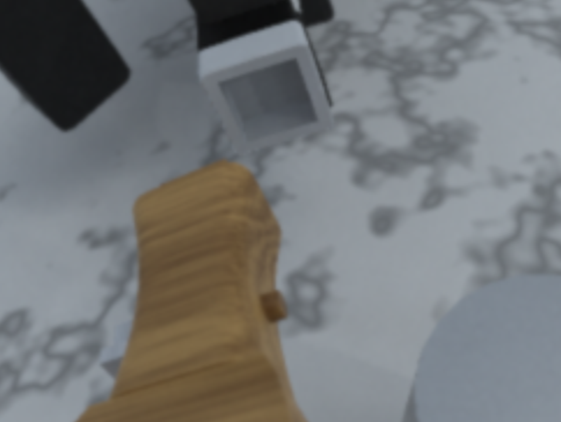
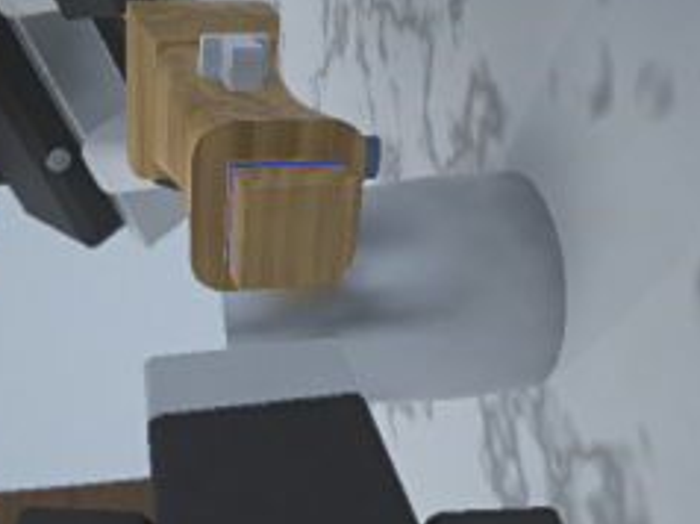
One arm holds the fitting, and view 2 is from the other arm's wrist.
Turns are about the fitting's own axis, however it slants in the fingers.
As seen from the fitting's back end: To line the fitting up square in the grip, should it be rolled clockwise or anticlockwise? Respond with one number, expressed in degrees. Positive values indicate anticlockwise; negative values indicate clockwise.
-26
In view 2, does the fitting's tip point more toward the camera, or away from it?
Toward
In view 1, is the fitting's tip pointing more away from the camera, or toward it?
Away
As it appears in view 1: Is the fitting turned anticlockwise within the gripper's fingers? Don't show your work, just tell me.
Yes
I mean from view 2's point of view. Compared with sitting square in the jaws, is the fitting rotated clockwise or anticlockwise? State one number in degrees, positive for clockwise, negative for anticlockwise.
26
